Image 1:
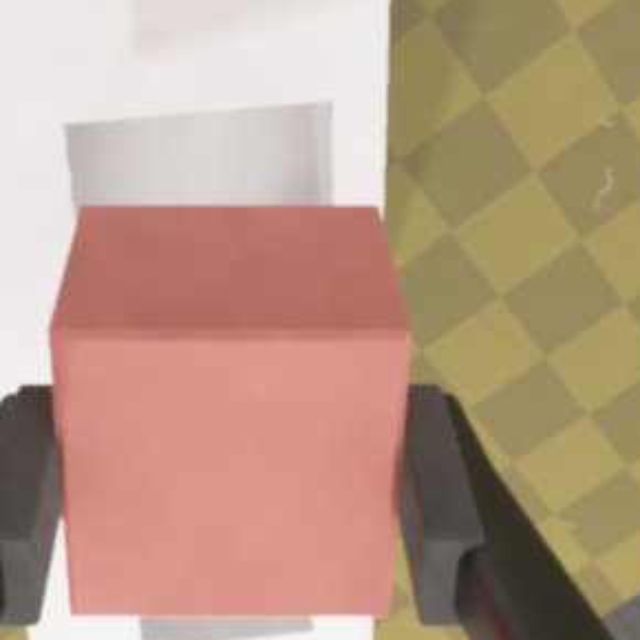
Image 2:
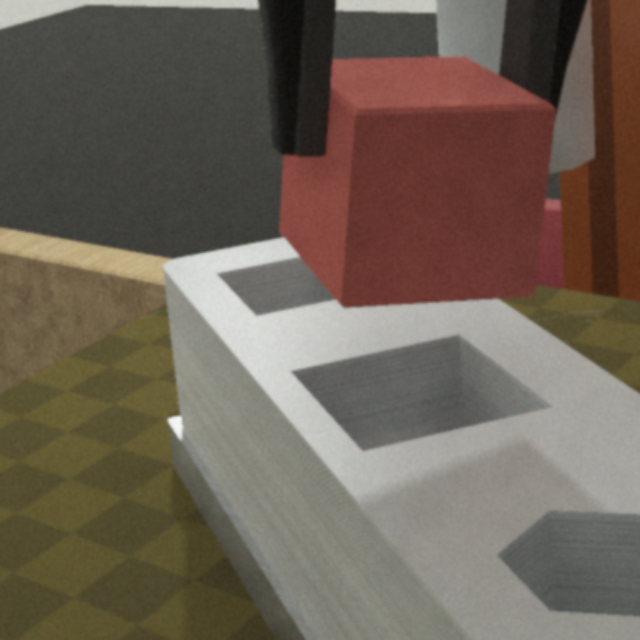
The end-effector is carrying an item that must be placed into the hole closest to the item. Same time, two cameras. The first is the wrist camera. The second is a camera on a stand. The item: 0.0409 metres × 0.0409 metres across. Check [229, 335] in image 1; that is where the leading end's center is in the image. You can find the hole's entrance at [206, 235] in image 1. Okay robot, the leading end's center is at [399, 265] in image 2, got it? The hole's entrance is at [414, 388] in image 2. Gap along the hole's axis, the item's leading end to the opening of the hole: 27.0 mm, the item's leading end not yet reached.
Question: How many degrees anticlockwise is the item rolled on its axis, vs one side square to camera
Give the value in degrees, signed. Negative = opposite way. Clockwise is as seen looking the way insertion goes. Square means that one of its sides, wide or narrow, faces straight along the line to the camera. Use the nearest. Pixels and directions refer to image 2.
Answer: 23.6
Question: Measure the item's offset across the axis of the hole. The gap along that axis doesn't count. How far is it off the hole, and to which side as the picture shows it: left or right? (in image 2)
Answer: 1 mm to the left
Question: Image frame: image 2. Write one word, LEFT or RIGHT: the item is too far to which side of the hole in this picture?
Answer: LEFT
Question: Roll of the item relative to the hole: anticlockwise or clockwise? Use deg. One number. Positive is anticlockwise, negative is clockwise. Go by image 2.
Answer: -2.6
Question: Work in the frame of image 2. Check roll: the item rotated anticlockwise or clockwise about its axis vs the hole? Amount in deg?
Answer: 2.6 degrees clockwise
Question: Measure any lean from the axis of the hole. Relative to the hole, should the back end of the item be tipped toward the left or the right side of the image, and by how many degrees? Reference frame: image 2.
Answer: Toward the left side, 8.4 degrees
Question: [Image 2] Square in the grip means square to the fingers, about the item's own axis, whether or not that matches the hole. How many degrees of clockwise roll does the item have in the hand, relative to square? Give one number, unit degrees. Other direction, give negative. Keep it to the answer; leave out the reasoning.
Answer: 0.0
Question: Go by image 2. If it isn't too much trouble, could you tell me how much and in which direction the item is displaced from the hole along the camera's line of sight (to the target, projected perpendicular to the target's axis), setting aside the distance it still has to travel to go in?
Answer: 3 mm away from the camera
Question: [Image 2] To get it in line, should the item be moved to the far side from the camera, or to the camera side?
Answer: To the camera side, 3 mm.
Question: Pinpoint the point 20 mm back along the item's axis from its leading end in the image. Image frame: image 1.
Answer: [229, 402]
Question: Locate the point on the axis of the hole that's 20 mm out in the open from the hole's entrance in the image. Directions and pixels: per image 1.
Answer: [221, 294]
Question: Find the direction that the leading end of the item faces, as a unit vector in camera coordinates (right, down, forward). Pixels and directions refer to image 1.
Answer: [0.00, -0.50, 0.86]
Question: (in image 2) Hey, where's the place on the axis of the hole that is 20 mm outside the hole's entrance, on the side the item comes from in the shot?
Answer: [408, 301]
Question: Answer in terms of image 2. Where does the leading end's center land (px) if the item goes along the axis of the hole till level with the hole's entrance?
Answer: [408, 382]
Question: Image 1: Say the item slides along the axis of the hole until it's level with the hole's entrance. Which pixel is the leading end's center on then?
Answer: [207, 252]
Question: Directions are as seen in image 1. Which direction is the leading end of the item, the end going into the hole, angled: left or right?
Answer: right
